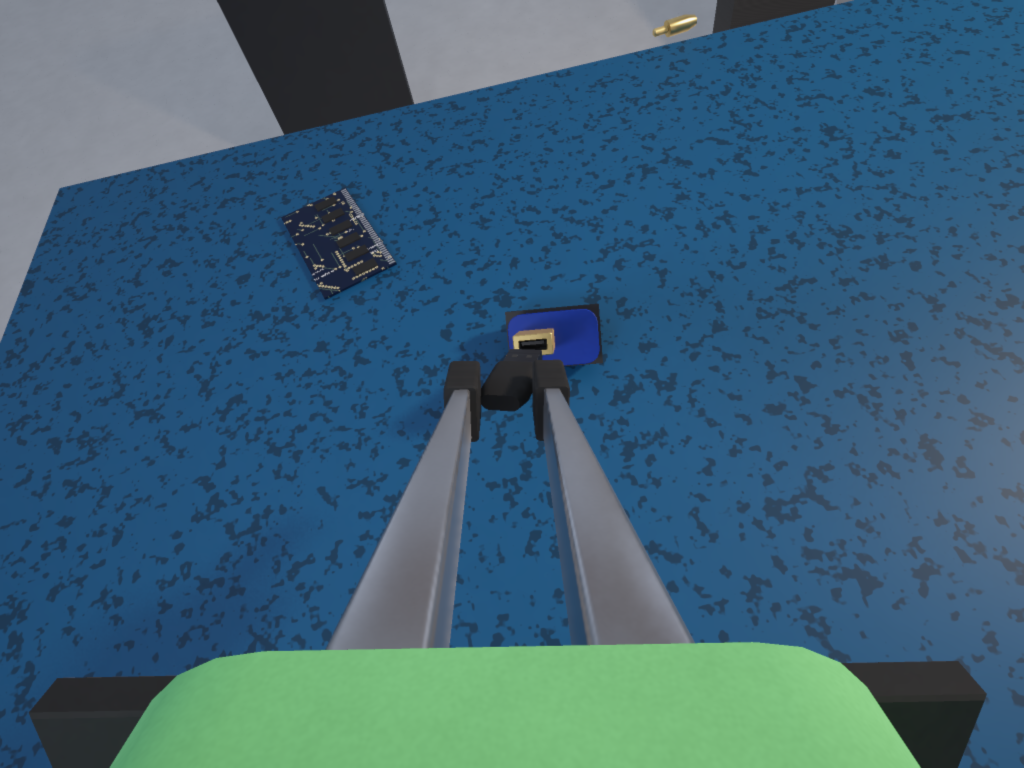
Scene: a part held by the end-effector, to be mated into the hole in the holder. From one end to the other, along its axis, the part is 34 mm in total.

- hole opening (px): (532, 345)
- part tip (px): (526, 354)
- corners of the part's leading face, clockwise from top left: (509, 348), (542, 349), (542, 360), (510, 359)
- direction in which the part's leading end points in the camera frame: [0.26, -0.49, 0.83]
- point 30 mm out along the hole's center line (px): (528, 352)

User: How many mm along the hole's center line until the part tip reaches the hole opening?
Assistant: Can't tell exactly from nearly end-on: roughly 20 to 47 mm. A side view would settle it.
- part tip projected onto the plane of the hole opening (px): (532, 344)

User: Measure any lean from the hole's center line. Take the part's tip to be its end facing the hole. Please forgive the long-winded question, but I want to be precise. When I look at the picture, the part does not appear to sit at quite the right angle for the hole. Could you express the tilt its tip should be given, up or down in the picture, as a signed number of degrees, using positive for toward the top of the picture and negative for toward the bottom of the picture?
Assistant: -21°

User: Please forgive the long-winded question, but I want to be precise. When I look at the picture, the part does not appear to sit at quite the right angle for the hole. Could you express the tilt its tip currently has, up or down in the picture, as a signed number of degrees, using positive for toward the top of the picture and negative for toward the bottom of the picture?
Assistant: +21°

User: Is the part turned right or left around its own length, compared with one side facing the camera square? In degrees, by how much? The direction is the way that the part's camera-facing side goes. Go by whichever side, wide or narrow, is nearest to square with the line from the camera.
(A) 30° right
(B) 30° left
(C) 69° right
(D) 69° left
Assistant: B

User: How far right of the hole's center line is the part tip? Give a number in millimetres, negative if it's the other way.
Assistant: 0

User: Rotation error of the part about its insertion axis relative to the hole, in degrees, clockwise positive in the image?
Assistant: +4

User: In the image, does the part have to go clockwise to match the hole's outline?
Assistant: No.

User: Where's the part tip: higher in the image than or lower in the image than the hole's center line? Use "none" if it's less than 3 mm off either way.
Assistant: none
